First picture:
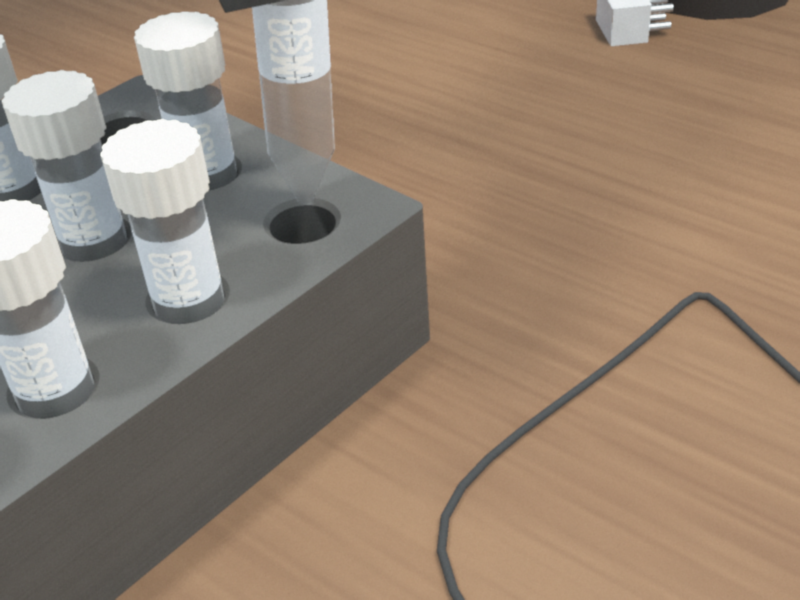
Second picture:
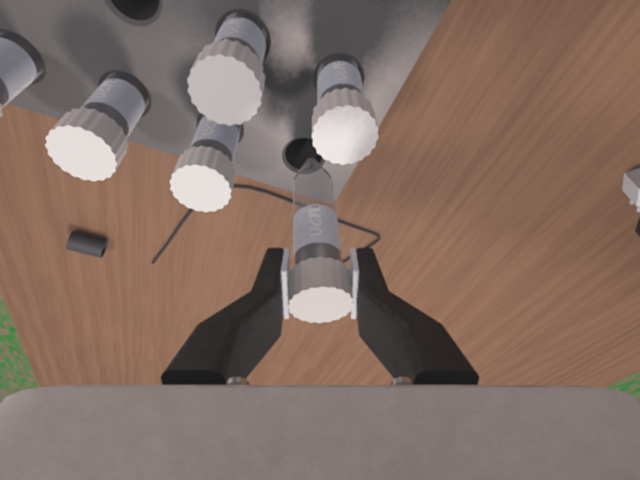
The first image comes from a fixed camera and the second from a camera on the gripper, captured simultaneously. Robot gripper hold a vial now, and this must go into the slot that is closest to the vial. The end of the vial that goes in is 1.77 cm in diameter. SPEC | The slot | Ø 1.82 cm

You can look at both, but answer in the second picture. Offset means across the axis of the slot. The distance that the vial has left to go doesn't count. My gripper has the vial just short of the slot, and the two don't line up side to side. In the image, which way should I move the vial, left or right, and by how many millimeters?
Left, 4 mm

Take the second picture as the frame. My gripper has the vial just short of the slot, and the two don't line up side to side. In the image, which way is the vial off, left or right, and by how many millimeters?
Right, 4 mm

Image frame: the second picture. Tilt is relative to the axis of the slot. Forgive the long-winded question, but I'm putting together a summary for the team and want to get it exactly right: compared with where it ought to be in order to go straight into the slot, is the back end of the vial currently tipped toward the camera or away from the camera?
Away

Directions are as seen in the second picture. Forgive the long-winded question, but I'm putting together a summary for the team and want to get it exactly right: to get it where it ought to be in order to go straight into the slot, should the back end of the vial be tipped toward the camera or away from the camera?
Toward

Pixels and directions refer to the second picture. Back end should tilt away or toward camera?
toward

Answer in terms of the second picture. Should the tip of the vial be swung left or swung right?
It should be swung right.

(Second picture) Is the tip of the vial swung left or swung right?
It's swung left.
